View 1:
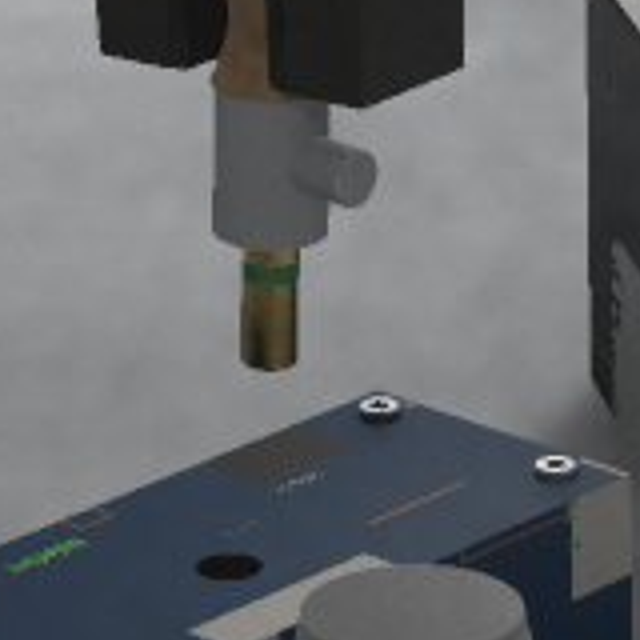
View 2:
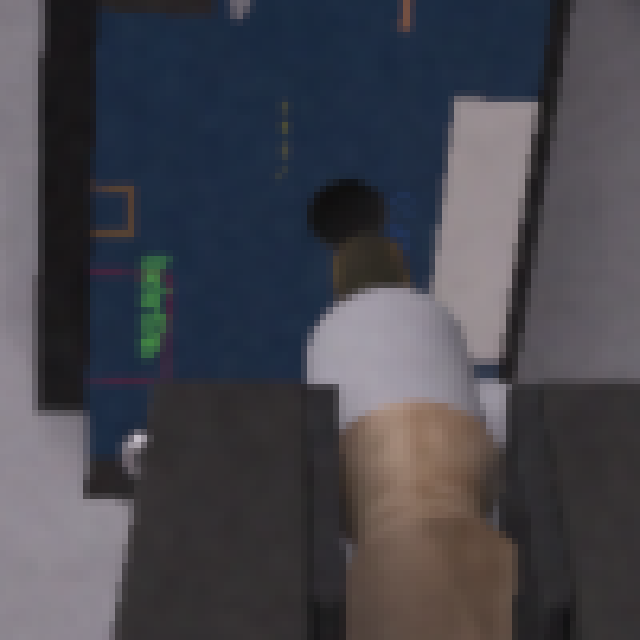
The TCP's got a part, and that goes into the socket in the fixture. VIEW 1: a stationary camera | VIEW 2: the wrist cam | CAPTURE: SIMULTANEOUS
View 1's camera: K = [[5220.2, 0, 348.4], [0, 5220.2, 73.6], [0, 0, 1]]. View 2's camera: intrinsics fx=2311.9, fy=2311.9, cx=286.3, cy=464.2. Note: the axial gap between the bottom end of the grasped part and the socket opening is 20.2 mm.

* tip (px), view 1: [269, 360]
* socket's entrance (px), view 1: [229, 566]
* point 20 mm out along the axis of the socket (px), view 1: [222, 380]
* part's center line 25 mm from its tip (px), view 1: [271, 124]
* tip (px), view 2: [368, 265]
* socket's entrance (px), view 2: [347, 215]
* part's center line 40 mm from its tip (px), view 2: [429, 574]
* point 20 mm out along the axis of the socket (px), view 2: [358, 335]
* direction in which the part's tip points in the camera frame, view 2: [-0.07, -0.55, 0.83]
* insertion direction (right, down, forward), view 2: [-0.02, -0.56, 0.83]
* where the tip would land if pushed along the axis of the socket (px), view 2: [356, 147]
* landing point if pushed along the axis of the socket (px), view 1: [274, 548]
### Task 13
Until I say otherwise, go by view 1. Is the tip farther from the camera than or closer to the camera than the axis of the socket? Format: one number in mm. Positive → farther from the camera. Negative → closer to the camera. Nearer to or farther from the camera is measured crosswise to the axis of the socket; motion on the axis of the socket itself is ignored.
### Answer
4.3
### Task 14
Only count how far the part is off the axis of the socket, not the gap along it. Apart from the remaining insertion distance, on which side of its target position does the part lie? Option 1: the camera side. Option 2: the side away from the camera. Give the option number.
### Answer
2
